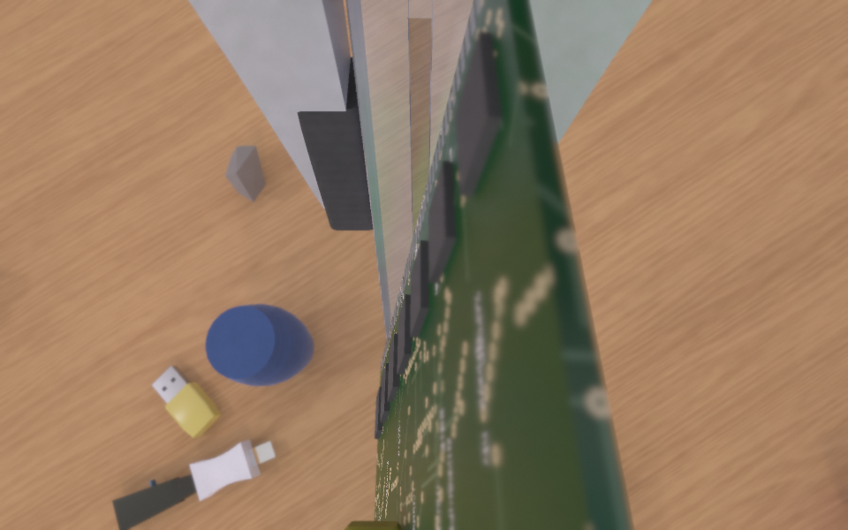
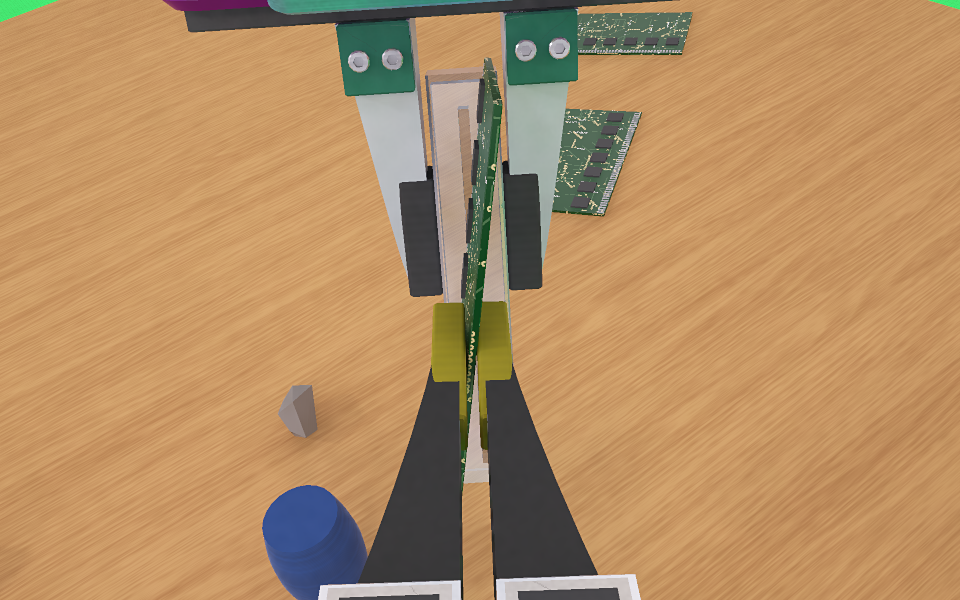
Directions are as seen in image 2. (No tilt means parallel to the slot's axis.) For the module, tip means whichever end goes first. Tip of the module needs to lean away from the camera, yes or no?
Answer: Yes
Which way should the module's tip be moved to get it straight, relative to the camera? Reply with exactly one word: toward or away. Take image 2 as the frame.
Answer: away
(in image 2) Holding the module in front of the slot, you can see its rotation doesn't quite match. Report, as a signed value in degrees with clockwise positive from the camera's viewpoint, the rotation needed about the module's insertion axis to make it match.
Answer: -9 degrees
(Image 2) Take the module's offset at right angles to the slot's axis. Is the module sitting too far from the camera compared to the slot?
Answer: No
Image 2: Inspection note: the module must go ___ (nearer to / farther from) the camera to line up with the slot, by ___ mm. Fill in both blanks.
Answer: Farther from, 13.7 mm
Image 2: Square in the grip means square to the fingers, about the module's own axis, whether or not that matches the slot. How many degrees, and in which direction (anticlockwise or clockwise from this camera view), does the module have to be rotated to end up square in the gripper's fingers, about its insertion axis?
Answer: 7°, anticlockwise
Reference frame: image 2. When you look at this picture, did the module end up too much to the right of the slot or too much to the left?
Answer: left
